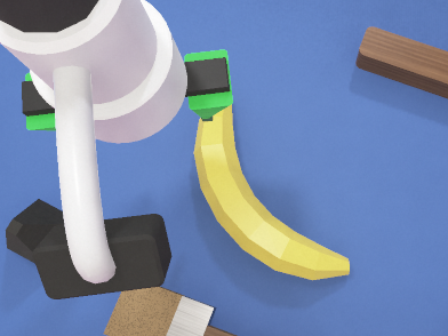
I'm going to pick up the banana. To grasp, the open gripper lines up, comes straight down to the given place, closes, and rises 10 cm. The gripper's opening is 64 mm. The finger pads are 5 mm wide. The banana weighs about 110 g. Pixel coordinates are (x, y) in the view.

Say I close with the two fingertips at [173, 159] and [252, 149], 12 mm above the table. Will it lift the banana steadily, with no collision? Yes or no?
Yes
